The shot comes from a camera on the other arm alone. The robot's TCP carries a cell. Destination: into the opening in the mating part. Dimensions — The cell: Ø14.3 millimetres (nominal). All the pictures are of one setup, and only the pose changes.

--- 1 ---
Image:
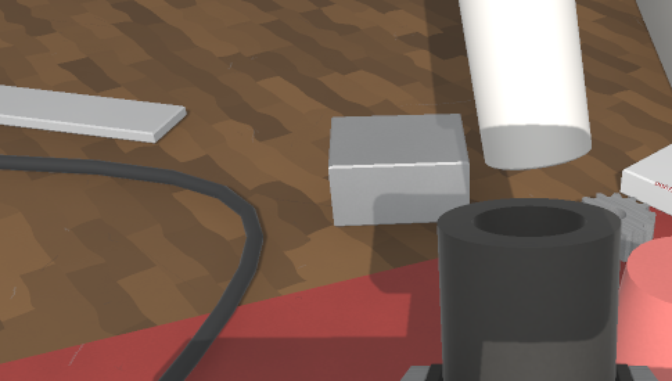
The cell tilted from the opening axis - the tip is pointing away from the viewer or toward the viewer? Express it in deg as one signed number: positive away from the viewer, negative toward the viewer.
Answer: 2

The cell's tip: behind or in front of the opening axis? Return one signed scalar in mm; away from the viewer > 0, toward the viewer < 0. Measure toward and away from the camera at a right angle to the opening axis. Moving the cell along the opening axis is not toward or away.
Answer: 1

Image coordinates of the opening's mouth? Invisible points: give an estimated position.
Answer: (529, 220)

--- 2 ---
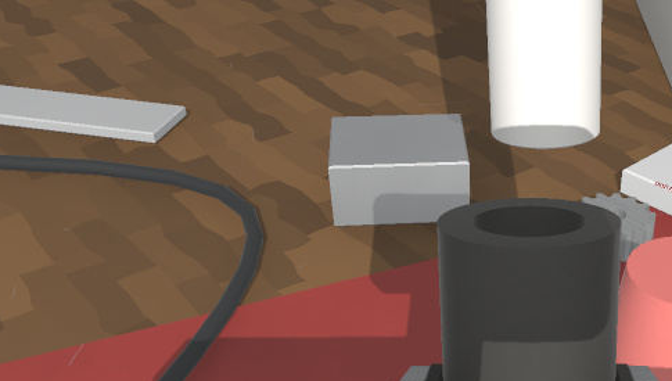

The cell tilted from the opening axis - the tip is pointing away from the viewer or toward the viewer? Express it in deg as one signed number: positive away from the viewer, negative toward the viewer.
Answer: 7

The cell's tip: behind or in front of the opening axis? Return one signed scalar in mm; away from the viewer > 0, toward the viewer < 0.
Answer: 2

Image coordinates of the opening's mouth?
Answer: (529, 220)

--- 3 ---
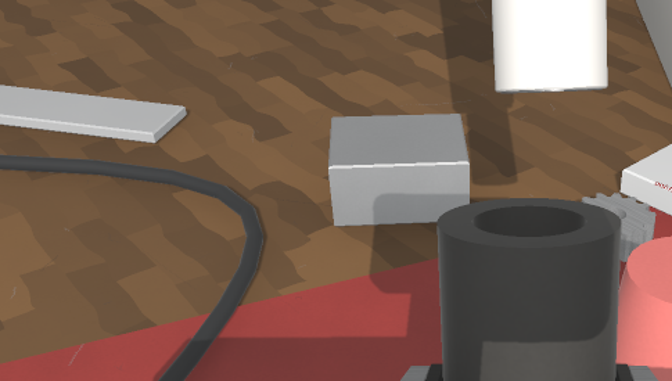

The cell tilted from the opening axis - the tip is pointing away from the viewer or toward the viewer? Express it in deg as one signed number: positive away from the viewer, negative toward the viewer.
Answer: -9

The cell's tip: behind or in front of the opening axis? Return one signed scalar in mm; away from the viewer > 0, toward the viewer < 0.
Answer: 0

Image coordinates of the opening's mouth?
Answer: (529, 220)

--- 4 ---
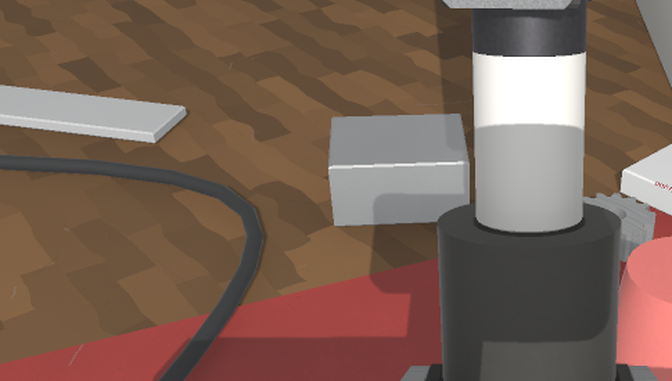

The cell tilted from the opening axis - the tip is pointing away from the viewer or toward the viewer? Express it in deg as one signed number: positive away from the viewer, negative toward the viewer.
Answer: 0

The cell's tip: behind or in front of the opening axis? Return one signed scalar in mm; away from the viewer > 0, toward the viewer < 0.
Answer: 0

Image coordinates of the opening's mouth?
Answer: (529, 220)

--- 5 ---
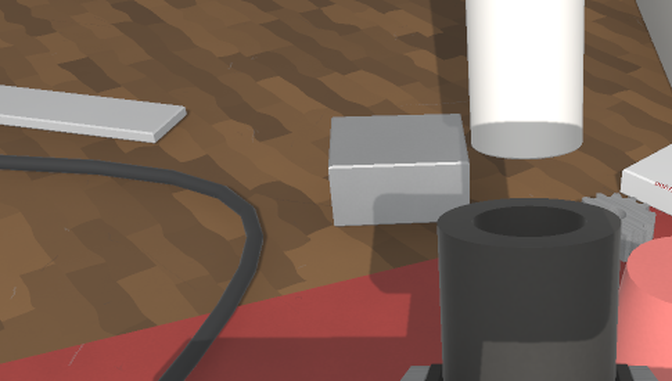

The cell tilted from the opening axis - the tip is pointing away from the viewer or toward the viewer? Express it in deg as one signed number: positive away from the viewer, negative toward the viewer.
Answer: 4

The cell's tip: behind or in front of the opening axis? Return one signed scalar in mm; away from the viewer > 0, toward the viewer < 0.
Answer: -2

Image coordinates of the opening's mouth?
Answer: (529, 220)

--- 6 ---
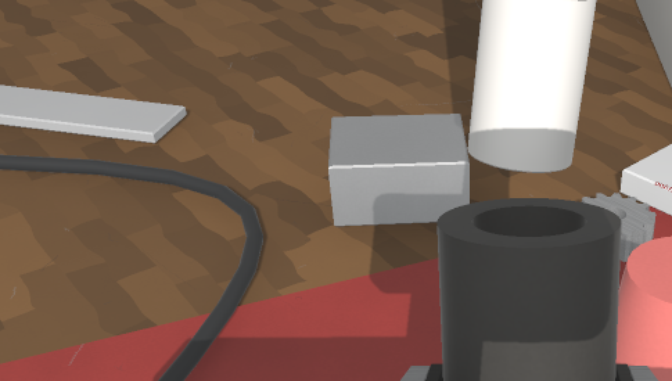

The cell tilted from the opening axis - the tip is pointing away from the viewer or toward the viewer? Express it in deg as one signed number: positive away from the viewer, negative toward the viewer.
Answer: 4

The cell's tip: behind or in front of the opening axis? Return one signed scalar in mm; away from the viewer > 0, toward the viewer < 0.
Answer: 5

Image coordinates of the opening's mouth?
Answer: (529, 220)

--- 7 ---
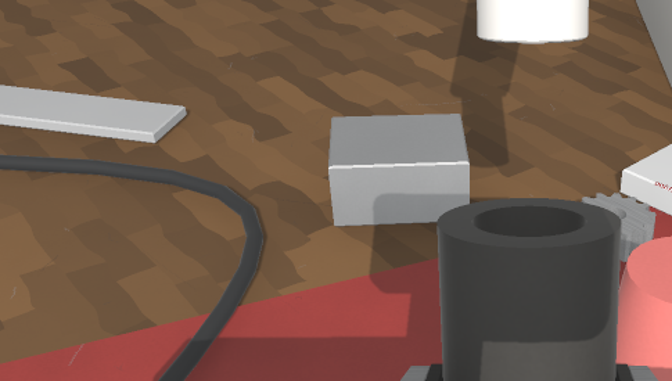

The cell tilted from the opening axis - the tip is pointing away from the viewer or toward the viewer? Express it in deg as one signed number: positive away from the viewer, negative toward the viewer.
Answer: 0

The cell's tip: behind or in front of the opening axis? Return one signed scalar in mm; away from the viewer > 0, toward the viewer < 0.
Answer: 4

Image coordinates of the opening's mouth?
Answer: (529, 220)

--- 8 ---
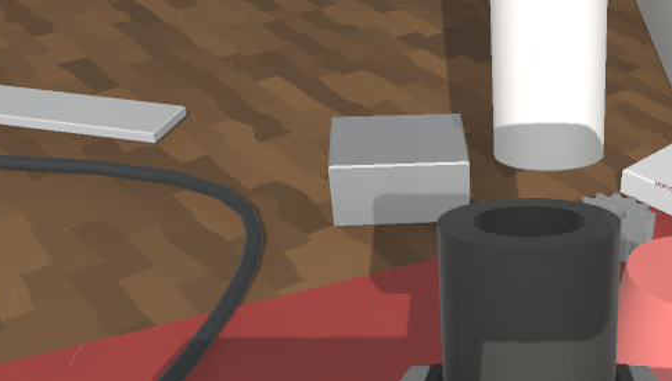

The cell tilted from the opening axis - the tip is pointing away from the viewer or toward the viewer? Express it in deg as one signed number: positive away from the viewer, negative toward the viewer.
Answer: 4

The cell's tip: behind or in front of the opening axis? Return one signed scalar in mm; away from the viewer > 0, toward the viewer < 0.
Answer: 0

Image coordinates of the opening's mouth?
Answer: (529, 220)
